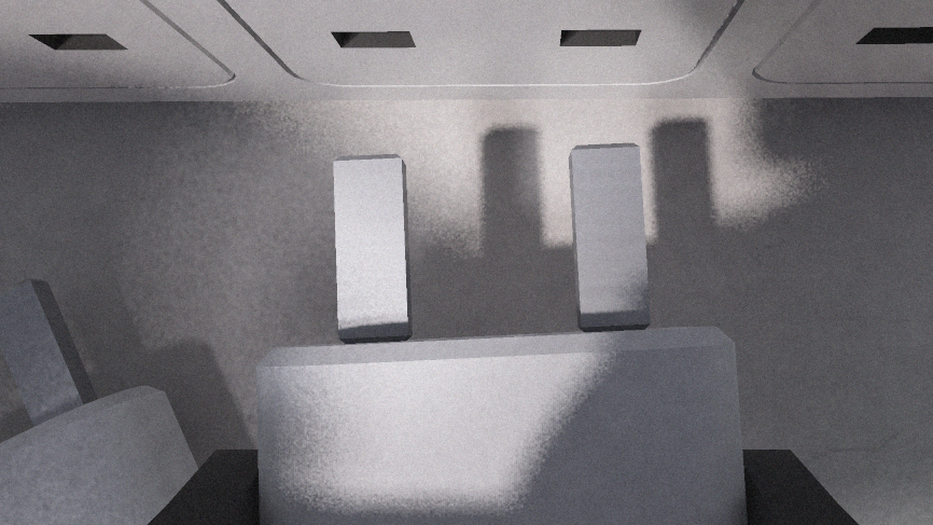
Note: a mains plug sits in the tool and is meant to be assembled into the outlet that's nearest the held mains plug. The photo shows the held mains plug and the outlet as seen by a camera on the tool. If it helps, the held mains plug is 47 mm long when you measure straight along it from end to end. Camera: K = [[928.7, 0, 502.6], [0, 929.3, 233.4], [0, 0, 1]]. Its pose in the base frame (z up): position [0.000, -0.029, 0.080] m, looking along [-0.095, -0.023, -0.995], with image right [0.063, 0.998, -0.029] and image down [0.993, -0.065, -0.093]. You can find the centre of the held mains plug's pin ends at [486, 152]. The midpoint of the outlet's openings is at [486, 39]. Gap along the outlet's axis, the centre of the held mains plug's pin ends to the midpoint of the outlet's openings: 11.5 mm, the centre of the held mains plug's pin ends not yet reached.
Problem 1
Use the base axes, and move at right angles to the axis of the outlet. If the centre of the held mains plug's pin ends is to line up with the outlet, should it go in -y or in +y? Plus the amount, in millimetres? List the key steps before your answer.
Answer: Move right ≈ 0.0 mm, along [0.06, 1.00, -0.05]
Move away from the camera ≈ 1.9 mm, along [0.00, -0.05, -1.00]
y: 0.0 × 1.0 + 1.9 × -0.05 = -0.1 mm
Answer: -y, 0.1 mm

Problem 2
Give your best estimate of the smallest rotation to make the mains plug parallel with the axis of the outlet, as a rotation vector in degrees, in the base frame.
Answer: [0, 0, -3]

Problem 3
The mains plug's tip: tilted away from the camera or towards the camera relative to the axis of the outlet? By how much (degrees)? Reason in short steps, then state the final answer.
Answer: If it were straight, the mains plug would be seen about 80° from end-on
It's seen about 79° from end-on
Its rear end leans 80 - 79 = 1° towards the camera, so its tip points away from the camera
Answer: Away, 1°

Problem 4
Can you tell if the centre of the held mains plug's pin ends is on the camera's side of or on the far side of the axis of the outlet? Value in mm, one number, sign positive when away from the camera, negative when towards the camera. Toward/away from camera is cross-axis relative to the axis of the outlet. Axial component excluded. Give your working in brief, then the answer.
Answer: Tip at [486, 152], outlet at [486, 39]
Gap along the axis ≈ 11.5 mm
Pushed straight in, it lands at [486, 33]
Its miss has a component of 6.0 px towards the camera
Scale that way ≈ 3.16 px/mm
Offset = 6.0 / 3.16 = 1.9 mm
Answer: -1.9

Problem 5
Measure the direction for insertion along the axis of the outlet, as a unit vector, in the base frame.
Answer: [-1.00, 0.06, 0.00]

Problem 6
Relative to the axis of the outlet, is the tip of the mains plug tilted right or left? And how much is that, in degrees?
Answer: Left, 3°

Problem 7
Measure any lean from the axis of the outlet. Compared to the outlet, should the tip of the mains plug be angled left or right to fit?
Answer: Right.

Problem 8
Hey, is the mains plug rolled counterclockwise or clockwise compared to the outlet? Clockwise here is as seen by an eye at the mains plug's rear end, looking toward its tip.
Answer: Clockwise

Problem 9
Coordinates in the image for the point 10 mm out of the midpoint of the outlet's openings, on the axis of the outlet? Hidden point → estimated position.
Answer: [486, 140]

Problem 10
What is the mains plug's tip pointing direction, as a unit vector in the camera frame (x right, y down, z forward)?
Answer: [-0.05, -0.99, 0.10]

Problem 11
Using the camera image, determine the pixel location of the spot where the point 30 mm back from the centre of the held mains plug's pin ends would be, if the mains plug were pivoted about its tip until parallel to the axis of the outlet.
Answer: [485, 476]
